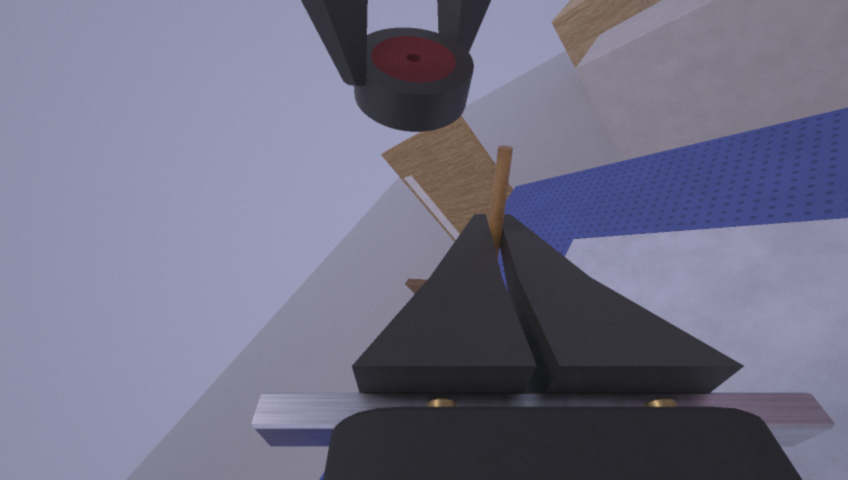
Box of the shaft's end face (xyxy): [497, 145, 513, 149]
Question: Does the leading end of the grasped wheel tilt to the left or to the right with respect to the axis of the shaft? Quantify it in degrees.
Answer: Left, 7.2°
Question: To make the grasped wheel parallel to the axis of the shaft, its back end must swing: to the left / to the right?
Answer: Left
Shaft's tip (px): (505, 147)
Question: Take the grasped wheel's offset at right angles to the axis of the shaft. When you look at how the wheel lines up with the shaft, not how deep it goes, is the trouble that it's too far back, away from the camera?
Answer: Yes
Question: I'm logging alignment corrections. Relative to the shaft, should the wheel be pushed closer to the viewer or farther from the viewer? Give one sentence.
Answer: It should be pushed closer to the viewer.
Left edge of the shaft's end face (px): (497, 147)
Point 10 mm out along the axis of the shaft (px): (510, 104)
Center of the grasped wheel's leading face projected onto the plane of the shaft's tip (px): (410, 125)
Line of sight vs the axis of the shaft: 76.1°
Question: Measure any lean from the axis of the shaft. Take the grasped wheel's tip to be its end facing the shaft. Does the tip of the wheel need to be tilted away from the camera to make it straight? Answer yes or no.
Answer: no
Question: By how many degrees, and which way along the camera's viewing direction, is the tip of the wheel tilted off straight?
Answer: 26.1° away from the camera
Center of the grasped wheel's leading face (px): (410, 97)
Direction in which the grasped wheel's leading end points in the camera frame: [-0.10, 0.56, 0.82]
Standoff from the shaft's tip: 8.1 mm
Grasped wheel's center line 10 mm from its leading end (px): (413, 64)
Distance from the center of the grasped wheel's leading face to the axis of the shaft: 34.6 mm
